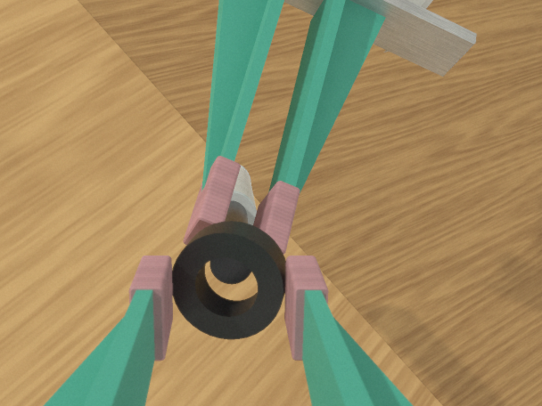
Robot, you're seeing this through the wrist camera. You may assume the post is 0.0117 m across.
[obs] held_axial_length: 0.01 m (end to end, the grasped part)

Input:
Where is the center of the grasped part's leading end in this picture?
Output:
(234,272)
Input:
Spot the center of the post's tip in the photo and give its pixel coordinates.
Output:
(231,263)
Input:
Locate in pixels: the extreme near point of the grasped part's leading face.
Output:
(232,220)
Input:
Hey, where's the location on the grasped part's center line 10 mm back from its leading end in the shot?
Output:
(226,286)
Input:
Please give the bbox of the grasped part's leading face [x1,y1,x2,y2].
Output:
[181, 221, 287, 322]
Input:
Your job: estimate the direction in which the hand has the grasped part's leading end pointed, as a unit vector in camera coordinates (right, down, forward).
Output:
[0.18, -0.31, 0.93]
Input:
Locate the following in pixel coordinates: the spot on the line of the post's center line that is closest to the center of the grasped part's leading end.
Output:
(231,267)
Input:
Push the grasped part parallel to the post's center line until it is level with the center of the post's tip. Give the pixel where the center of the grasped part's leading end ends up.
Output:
(234,268)
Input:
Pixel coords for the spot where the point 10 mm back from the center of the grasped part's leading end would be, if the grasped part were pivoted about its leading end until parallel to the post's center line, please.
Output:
(234,283)
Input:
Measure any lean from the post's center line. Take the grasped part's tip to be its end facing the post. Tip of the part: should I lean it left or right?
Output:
Left.
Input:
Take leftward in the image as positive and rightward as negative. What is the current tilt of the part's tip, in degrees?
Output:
-12°
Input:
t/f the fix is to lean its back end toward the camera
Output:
true
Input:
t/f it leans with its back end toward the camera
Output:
false
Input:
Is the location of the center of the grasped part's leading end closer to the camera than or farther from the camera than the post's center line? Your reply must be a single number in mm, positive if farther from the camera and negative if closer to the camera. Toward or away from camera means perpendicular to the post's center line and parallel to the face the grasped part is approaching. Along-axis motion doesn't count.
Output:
+1.4
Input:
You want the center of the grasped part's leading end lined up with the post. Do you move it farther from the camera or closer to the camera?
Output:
closer
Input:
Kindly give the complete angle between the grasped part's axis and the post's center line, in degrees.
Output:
13°
